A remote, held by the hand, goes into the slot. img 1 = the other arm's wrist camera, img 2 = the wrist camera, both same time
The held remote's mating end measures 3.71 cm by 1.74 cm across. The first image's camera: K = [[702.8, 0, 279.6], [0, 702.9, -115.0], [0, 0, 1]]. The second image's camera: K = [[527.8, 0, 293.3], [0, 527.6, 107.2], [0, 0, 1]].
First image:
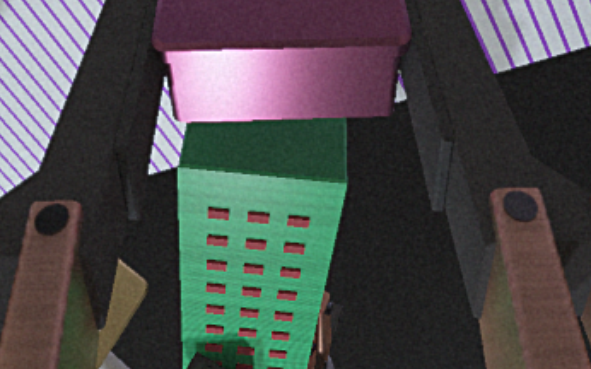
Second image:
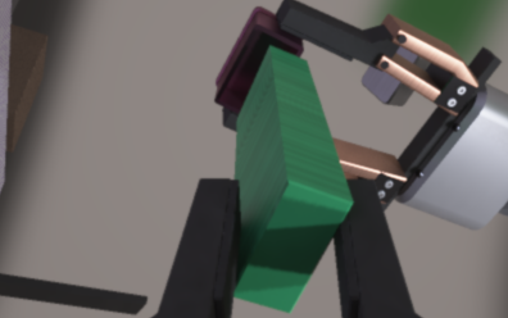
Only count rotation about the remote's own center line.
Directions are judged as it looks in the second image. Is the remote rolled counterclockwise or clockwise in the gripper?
clockwise
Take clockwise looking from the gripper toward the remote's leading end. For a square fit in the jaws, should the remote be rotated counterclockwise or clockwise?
counterclockwise
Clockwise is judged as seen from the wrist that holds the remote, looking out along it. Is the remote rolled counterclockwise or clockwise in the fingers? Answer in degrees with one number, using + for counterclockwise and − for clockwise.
-23.8
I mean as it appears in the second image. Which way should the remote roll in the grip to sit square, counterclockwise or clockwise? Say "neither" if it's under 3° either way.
counterclockwise
